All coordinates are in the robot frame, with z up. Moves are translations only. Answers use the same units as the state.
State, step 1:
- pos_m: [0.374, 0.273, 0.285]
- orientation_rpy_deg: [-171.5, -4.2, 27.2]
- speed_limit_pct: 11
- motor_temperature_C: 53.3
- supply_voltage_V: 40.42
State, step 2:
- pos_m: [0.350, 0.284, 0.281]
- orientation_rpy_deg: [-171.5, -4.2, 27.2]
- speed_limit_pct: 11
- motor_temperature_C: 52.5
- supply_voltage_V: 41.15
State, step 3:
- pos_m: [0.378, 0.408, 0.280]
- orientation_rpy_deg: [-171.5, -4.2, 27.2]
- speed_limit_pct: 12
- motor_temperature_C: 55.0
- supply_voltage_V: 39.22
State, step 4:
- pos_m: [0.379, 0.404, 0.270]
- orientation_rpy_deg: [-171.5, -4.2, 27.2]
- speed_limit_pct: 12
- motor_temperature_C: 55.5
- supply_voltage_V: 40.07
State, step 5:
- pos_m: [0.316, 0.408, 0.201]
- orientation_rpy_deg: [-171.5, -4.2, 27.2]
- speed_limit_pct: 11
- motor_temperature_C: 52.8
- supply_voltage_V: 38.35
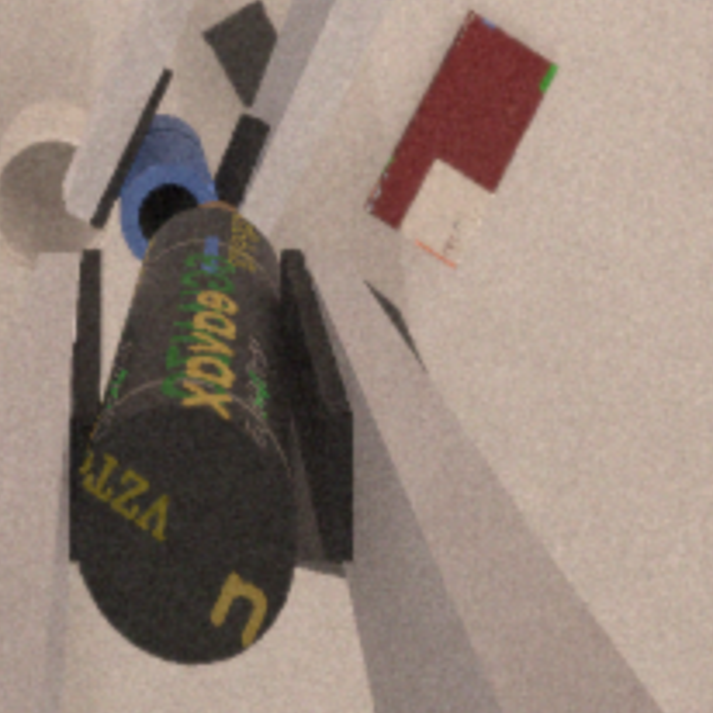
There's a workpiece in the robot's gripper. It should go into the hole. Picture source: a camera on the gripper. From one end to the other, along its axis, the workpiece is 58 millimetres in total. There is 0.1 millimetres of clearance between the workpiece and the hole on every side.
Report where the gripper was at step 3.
[0.378, 0.408, 0.280]
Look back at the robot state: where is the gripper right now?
[0.316, 0.408, 0.201]
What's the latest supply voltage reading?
38.35 V
